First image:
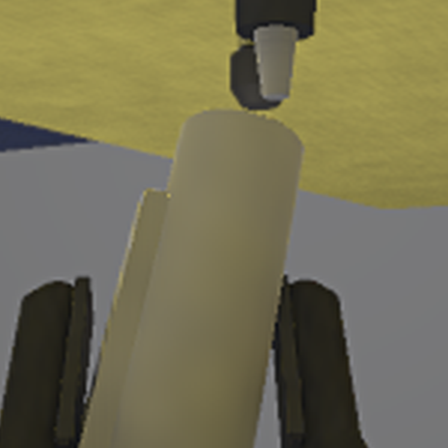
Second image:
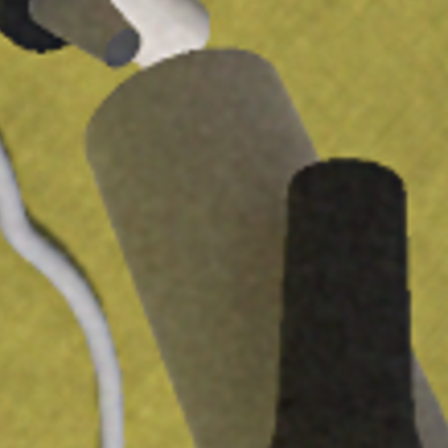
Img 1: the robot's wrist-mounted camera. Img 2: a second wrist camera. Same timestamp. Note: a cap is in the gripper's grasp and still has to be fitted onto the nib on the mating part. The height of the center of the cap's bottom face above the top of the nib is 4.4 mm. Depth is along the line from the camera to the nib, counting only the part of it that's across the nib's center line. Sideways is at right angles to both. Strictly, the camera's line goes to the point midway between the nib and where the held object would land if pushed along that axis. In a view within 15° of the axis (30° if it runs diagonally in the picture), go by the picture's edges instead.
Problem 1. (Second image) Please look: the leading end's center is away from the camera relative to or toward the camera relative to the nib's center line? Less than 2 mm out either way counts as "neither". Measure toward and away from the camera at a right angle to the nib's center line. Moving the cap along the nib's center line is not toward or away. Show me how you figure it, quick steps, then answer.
The second image: leading end at [184, 116], nib at [123, 48]
The first image: leading end at [242, 139], nib at [276, 96]
Let g be the gap along the axis, d the offset away from the second image's camera, and s the offset downward in the second image
s ≈ 0.8 mm
In the second image it looks 5.7 mm out along the axis: 0.75 g + 0.67 d = 5.7
In the first image it looks -3.6 mm across the axis (right is positive): -0.88 d - 0.48 s = -3.6
Solving: g = 4.3 mm, d = 3.7 mm
=> away
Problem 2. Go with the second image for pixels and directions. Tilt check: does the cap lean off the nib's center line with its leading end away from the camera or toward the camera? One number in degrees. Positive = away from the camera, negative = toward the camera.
0
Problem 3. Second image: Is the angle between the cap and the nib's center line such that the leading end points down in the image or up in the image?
up
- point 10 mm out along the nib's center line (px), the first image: [276, 190]
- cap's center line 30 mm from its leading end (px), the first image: [183, 425]
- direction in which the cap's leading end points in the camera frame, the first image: [0.16, -0.85, 0.50]
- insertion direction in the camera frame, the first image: [-0.01, -0.98, 0.20]
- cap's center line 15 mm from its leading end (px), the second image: [265, 305]
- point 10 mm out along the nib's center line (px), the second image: [218, 128]
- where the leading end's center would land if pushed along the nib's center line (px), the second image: [143, 82]
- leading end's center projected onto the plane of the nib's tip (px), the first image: [242, 99]
